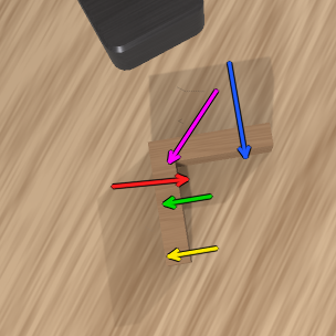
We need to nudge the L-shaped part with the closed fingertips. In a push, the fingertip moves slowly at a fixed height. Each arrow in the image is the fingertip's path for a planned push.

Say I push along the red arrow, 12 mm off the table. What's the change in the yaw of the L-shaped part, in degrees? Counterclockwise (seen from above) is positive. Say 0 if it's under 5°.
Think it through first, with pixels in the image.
The push goes from [113, 186] to [186, 179].
In the image, it goes mostly right.
The center of mass is at [193, 177].
The push's line passes through the center of mass.
Pushing right, through the center of mass, slides it with almost no turn.
Answer: 0
